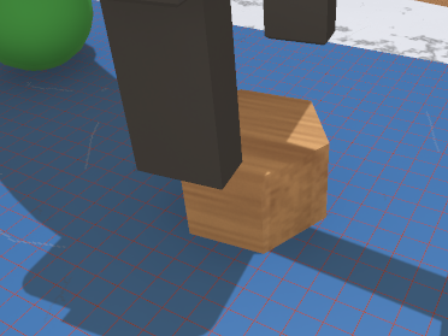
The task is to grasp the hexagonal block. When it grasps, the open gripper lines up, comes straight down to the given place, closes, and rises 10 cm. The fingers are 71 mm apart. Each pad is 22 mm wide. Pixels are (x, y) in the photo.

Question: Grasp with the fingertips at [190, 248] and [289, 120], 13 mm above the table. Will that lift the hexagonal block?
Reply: Yes
